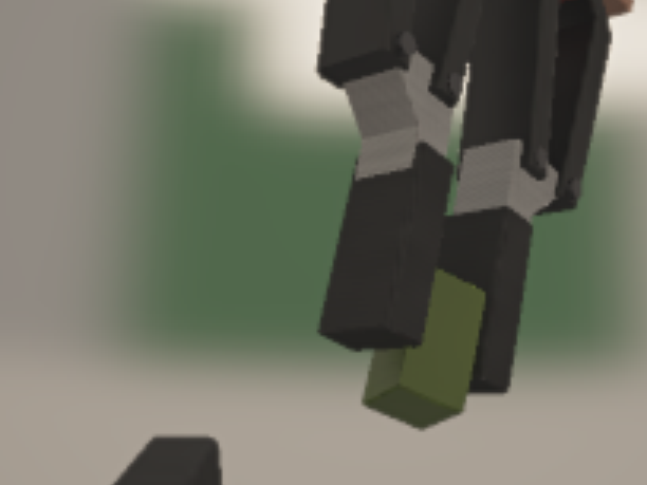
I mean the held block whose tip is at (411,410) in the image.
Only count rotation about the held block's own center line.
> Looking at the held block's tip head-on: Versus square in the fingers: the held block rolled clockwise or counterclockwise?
Counterclockwise

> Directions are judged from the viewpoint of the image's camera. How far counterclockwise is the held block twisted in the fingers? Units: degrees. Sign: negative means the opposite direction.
21

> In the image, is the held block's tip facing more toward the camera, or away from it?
Toward

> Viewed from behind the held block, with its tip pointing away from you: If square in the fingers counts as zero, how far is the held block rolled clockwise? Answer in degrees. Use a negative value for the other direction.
21
